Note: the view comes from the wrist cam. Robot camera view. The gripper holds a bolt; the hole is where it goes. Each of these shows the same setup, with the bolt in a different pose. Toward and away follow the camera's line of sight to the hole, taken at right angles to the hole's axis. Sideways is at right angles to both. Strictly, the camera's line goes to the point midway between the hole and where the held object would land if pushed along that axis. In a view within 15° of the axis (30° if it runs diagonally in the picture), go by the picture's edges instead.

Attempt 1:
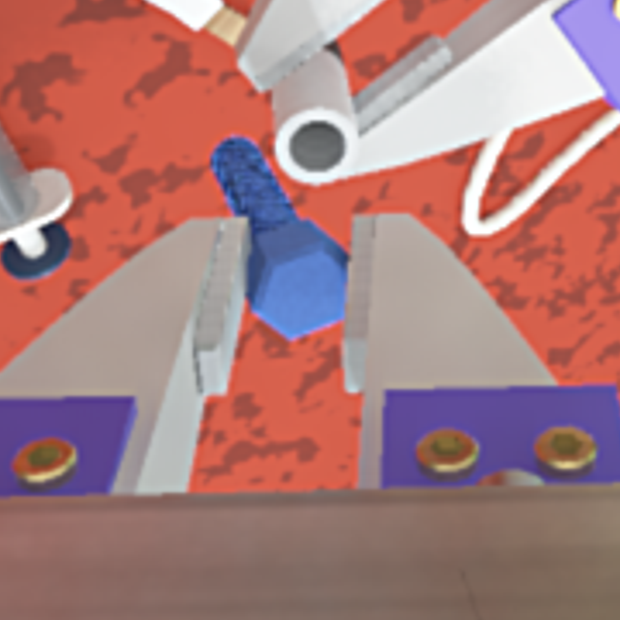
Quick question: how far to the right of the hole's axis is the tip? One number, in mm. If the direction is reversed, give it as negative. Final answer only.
-9.5
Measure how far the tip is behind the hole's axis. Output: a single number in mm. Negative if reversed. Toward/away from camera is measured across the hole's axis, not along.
-0.3
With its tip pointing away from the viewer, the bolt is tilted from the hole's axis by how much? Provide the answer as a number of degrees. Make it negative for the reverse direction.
1

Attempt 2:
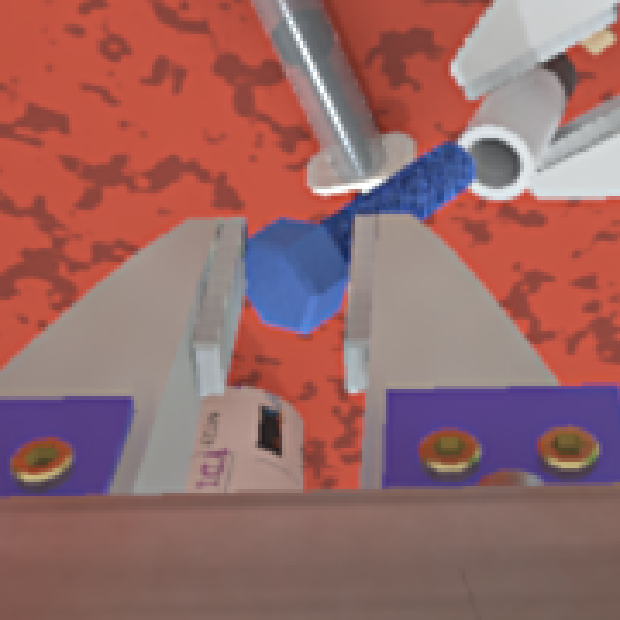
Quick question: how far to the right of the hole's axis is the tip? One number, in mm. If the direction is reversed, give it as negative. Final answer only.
-3.7
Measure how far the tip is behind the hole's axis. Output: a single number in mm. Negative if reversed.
-1.9

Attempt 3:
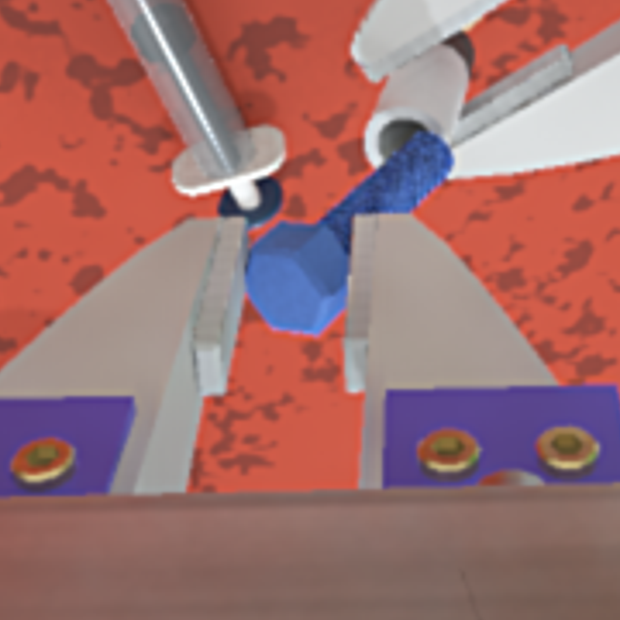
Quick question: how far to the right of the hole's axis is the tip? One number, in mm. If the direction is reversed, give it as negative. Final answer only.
3.1
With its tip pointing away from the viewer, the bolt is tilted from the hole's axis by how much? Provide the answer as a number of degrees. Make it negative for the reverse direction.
-6

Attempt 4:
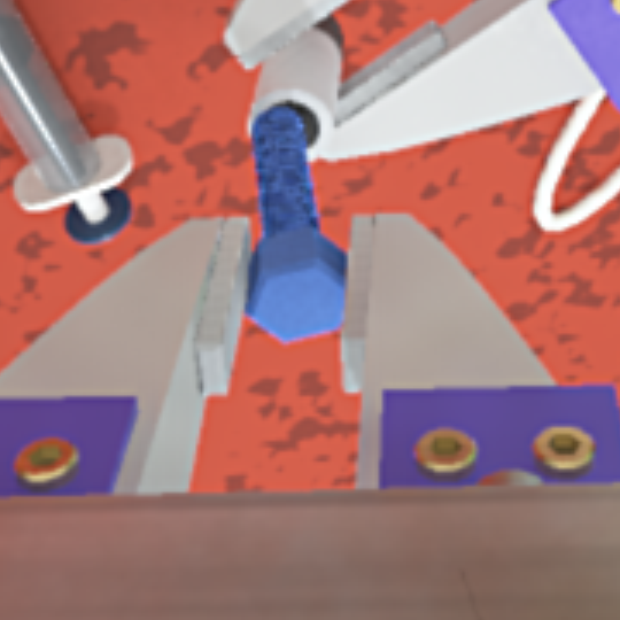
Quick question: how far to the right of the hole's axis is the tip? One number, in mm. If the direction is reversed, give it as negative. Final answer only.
-1.5
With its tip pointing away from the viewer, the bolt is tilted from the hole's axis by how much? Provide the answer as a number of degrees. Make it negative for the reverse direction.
-5

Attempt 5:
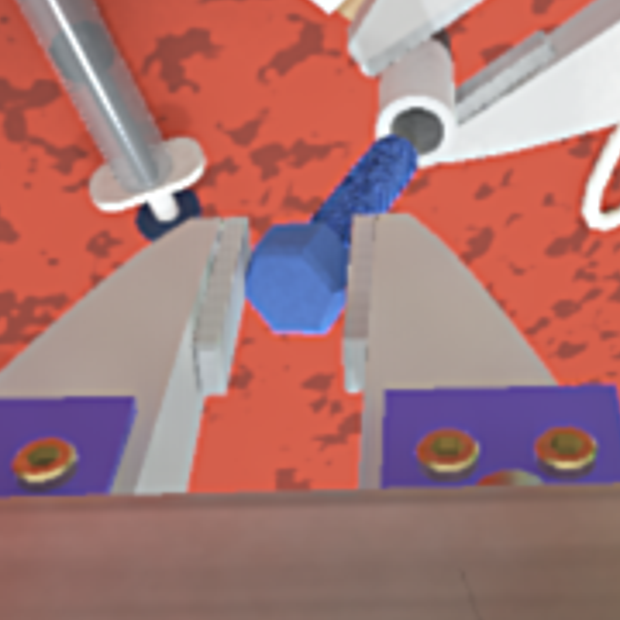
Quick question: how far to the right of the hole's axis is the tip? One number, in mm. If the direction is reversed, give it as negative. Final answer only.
-2.5
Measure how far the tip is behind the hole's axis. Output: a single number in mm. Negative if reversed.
-1.8
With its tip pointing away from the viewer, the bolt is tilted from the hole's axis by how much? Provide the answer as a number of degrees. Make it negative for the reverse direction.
1

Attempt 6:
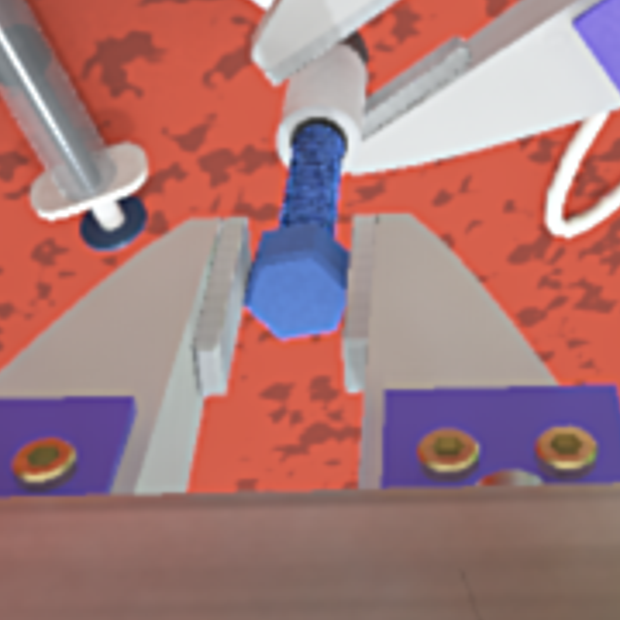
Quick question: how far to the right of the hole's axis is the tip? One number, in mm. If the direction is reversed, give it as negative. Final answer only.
0.0
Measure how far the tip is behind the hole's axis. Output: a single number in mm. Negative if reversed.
0.0
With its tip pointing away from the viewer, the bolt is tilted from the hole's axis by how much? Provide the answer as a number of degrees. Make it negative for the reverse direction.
0

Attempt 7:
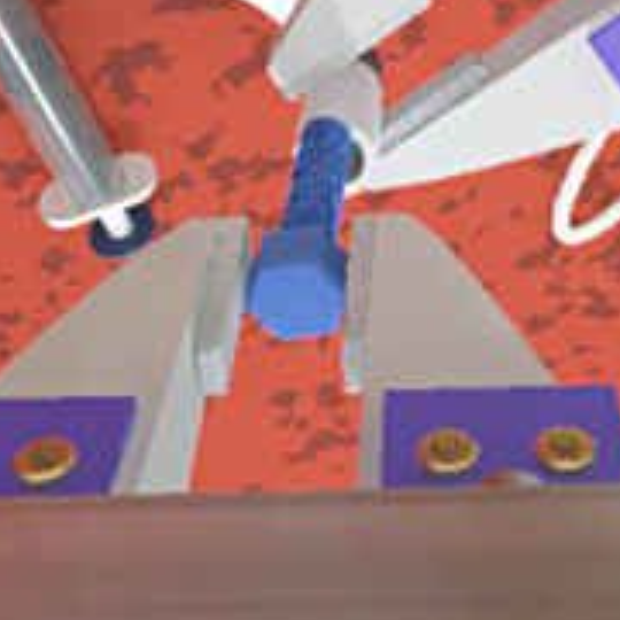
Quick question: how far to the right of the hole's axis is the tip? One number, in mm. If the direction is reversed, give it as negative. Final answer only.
-1.4
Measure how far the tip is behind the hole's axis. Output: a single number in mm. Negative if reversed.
-3.0
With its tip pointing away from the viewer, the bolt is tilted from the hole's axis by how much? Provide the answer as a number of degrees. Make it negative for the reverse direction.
-4

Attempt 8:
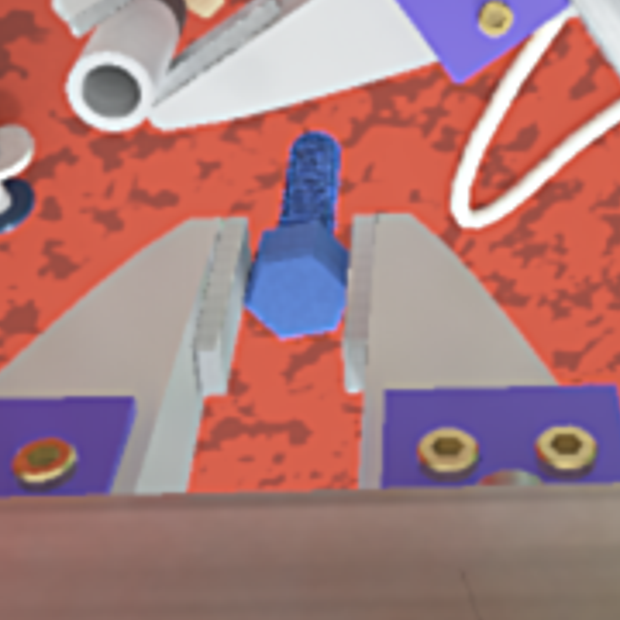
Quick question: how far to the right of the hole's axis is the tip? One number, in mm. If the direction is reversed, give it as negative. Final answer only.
24.0
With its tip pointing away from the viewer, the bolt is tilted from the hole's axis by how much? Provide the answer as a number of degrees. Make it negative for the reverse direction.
1
